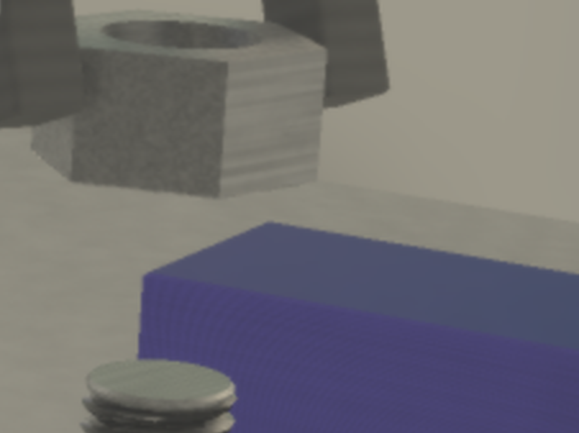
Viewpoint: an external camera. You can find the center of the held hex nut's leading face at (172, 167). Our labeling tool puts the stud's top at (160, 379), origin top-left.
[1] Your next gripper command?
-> It's lined up and straight, so slide it straight on.

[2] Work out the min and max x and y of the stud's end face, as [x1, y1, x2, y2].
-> [90, 359, 230, 399]

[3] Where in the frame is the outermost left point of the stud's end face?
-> (89, 374)

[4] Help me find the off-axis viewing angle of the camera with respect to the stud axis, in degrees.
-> 74

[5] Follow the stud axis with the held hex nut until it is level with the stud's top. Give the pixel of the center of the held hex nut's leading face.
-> (159, 378)

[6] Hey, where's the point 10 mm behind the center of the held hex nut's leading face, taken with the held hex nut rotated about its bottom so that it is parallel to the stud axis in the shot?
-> (179, 69)
